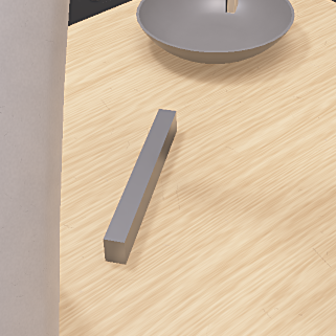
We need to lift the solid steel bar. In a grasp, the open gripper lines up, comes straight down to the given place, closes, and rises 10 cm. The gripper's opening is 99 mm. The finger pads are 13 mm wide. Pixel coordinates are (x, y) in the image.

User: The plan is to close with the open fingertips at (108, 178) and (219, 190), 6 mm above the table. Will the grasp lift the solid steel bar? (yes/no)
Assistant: yes
